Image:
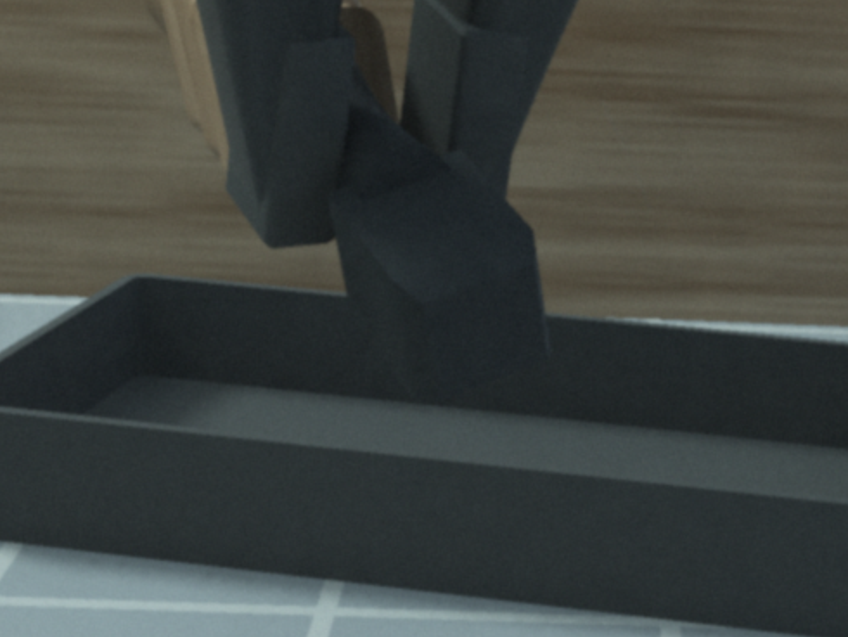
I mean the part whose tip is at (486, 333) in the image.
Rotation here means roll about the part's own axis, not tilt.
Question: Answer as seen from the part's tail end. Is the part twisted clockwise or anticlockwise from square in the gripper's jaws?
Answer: clockwise
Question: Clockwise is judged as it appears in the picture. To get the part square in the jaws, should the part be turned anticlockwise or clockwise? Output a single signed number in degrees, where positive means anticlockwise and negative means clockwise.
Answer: -15
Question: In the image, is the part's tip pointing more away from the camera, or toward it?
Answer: toward
